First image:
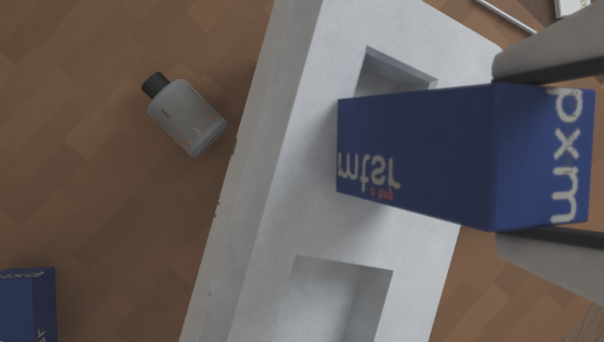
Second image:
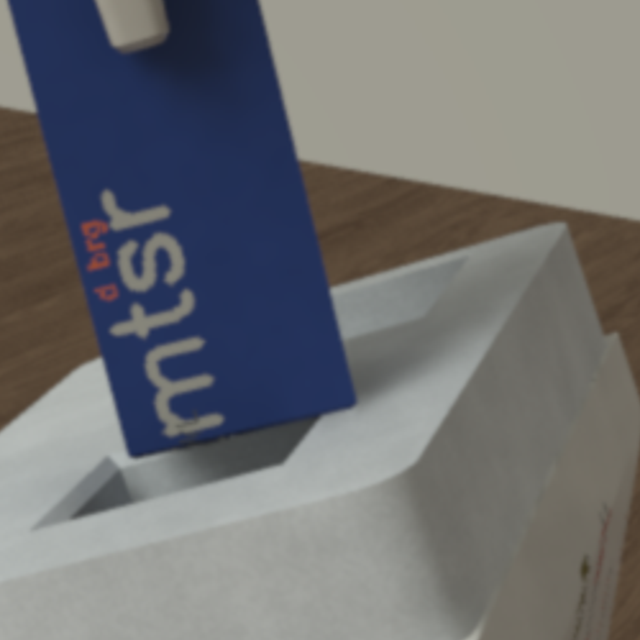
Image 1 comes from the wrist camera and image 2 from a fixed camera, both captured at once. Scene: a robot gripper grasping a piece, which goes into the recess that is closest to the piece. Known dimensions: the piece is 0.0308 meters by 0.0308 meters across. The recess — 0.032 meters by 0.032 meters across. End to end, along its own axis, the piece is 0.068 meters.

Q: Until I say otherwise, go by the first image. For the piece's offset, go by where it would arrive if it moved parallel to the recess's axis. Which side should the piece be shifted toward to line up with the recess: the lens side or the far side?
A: the far side
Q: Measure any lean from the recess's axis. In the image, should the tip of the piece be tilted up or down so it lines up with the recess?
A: up
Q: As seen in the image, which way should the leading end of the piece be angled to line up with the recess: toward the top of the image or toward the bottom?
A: top
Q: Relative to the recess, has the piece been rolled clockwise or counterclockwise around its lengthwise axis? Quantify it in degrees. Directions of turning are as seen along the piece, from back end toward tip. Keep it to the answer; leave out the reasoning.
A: 15° counterclockwise
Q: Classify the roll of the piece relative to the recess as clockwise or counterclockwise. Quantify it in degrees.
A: 15° counterclockwise
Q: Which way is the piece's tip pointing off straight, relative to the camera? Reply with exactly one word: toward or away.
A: away
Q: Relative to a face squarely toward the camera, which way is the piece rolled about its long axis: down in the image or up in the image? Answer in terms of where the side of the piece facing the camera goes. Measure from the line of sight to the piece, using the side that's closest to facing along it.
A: Down
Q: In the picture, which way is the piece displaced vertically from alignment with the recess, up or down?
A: Down
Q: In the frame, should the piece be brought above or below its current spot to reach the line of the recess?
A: Above
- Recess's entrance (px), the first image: [390, 111]
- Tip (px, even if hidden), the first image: [374, 145]
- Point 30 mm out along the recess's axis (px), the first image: [455, 115]
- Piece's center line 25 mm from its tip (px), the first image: [420, 148]
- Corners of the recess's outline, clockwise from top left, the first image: [369, 52], [433, 82], [410, 165], [343, 143]
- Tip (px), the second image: [239, 407]
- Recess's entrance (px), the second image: [188, 459]
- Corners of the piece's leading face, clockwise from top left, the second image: [138, 405], [337, 357], [352, 408], [135, 459]
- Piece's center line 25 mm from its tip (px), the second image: [196, 234]
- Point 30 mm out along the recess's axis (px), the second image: [114, 250]
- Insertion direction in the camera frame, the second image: [0.35, 0.93, 0.12]
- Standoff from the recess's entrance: 2 mm
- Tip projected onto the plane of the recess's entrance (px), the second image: [245, 423]
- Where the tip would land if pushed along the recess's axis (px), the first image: [370, 144]
